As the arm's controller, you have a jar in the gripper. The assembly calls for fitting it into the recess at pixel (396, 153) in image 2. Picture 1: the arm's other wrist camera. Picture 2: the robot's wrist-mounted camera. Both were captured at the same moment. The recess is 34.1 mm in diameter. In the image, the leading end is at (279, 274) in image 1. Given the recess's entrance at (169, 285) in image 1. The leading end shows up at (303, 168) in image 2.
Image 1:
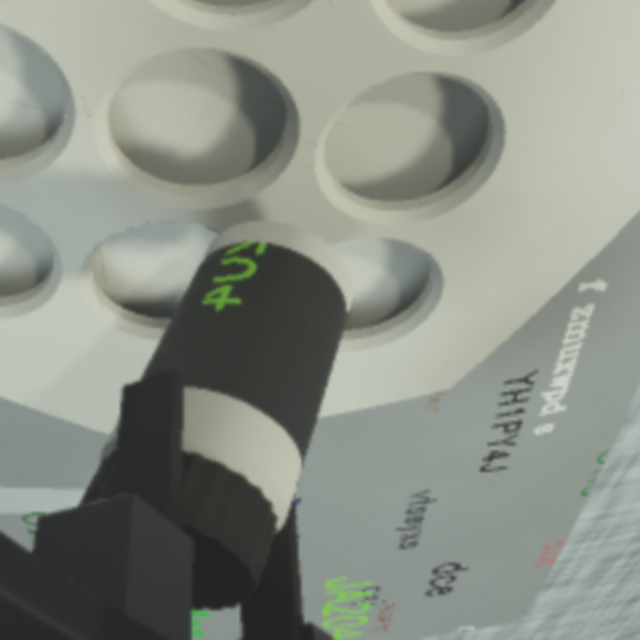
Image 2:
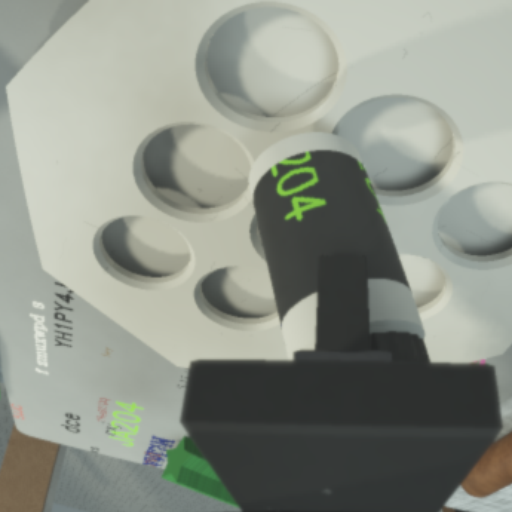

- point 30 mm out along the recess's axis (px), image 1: (167, 398)
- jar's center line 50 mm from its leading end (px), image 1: (199, 470)
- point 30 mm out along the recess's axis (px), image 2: (406, 221)
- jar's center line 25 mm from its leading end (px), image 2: (326, 242)
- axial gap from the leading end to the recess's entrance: 9.0 mm
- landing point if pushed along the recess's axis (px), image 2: (305, 151)
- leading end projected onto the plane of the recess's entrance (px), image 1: (276, 243)
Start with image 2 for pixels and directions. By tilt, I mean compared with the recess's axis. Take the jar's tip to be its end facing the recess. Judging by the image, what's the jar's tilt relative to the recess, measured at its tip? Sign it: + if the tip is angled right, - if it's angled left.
-14.2°
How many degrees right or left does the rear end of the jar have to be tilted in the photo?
14.2° left.
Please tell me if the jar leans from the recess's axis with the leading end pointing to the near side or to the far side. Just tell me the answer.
near side
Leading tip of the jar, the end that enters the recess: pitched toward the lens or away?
Toward the lens
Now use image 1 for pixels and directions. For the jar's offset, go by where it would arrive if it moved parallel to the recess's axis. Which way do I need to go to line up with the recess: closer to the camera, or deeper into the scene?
Deeper into the scene.
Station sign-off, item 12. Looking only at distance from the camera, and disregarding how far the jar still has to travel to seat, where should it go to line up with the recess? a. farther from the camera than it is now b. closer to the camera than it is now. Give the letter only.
a
